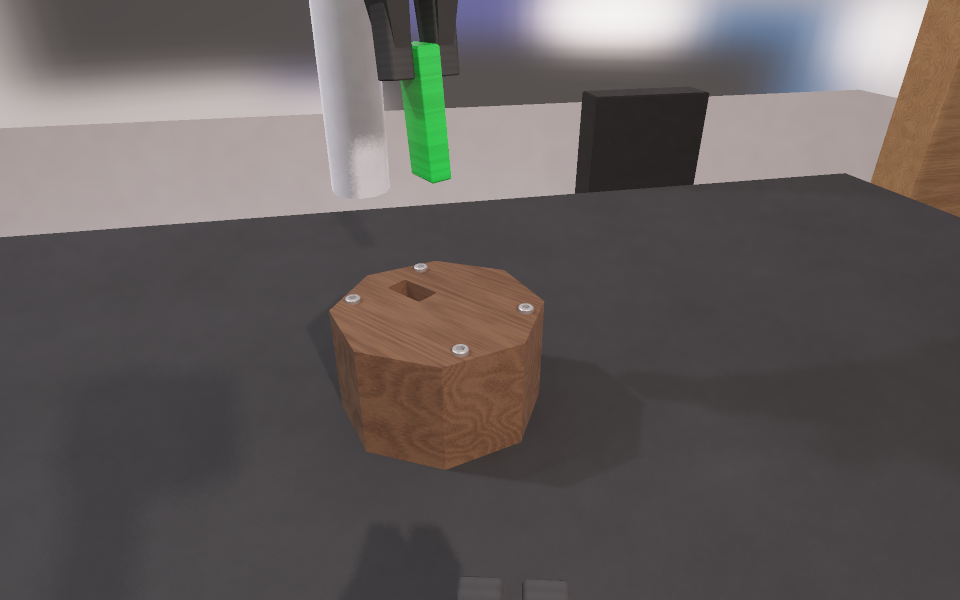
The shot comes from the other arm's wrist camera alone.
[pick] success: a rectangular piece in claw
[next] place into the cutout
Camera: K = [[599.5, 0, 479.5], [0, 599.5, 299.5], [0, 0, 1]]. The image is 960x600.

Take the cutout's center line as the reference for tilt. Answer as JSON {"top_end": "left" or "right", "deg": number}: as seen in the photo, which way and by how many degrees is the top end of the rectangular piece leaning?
{"top_end": "left", "deg": 3.7}

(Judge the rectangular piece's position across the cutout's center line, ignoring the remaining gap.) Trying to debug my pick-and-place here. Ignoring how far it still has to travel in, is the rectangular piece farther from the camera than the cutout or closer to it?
Farther

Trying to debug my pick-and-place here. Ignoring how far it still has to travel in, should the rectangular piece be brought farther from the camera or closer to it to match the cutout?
Closer

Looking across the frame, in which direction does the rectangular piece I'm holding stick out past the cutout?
To the right.
